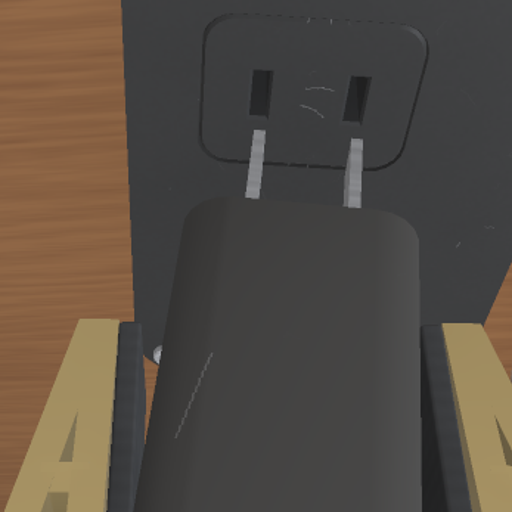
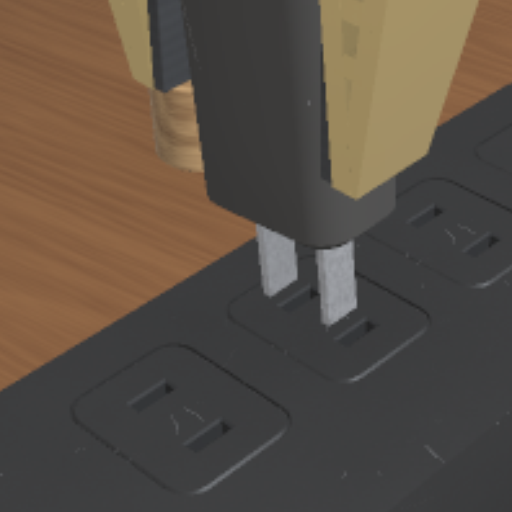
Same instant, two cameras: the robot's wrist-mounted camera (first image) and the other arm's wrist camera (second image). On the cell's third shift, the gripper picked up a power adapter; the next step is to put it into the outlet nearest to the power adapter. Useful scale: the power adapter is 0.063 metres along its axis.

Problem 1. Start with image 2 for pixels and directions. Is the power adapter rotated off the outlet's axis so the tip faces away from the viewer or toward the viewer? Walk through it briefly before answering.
If it were straight, the power adapter would be seen about 51° from end-on
It's seen about 54° from end-on
Its back end leans 54 - 51 = 3° away from the viewer, so its tip points toward the viewer
Answer: toward
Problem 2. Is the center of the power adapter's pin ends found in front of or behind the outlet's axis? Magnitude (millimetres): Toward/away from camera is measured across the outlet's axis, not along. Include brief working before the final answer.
Image 2: tip at (310, 301), outlet at (327, 314)
Image 1: tip at (306, 151), outlet at (307, 98)
Let g be the gap along the axis, d the offset away from image 2's camera, and s the offset to the right in image 2
s ≈ -2.8 mm
In image 2 it looks 2.1 mm out along the axis: 0.77 g + 0.63 d = 2.1
In image 1 it looks 6.7 mm out along the axis: 0.61 g - 0.63 d - 0.48 s = 6.7
Solving: g = 5.4 mm, d = -3.3 mm
Answer: 3.3 mm in front
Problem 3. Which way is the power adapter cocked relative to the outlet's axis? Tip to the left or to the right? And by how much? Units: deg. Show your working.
Tip at (310, 301)
50 mm back along its center line: (283, 9)
If it were straight, that would be at (300, 16)
The difference has a component of 16.9 px to the left
At about 7.34 px/mm, that's 16.9 / 7.34 = 2.3 mm
Its back end leans asin(2.3 / 50) = 3° that way, so its tip points to the right
Answer: 3° right
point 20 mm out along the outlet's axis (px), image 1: (309, 205)
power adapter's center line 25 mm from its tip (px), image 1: (294, 293)
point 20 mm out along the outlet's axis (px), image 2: (325, 214)
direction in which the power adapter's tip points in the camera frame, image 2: [0.05, 0.81, 0.59]
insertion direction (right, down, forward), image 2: [0.00, 0.78, 0.63]
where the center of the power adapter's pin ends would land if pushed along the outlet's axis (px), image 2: (310, 328)
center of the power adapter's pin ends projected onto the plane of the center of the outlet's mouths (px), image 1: (305, 124)
